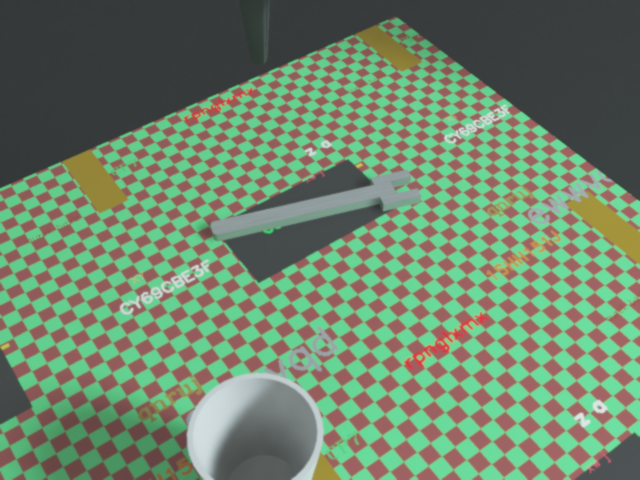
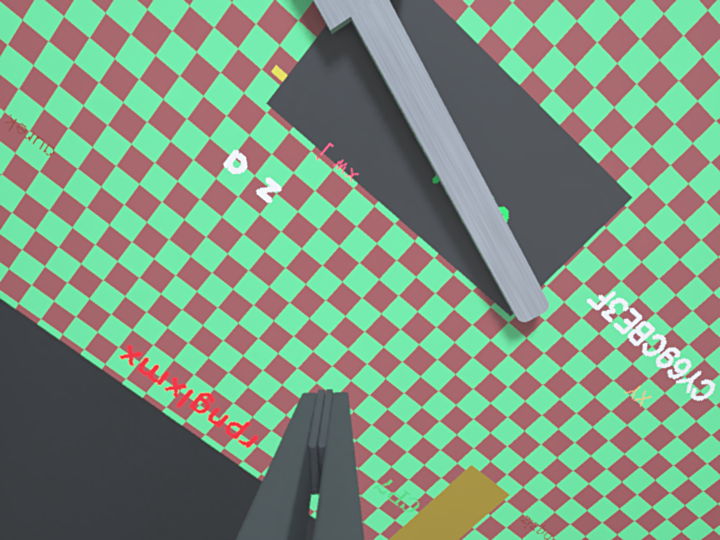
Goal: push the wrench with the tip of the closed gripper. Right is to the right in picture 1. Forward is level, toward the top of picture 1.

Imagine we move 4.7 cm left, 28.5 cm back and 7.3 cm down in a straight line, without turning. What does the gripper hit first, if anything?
Nothing
